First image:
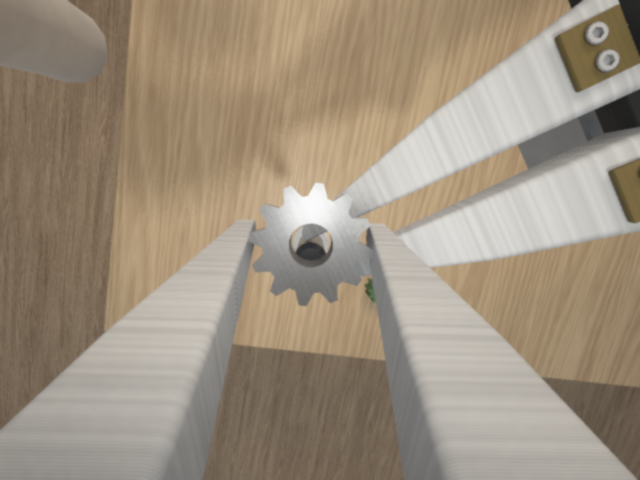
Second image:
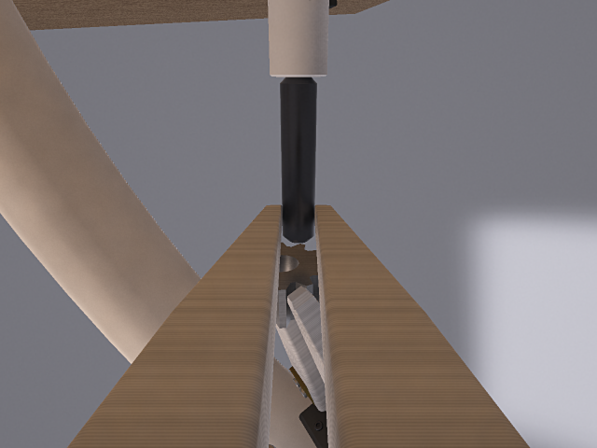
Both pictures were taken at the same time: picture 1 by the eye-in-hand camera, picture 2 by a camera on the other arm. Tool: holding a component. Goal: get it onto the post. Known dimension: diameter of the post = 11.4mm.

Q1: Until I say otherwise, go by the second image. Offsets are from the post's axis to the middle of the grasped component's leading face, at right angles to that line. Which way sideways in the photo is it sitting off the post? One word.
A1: left
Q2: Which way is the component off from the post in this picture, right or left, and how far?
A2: Left, 6 mm
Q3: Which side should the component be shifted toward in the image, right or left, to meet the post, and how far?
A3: Right, 6 mm
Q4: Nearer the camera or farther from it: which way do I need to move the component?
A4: Farther from it.
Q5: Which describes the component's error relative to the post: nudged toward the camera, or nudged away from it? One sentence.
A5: It's nudged toward the camera.
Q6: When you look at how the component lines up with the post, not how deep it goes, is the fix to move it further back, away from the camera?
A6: Yes
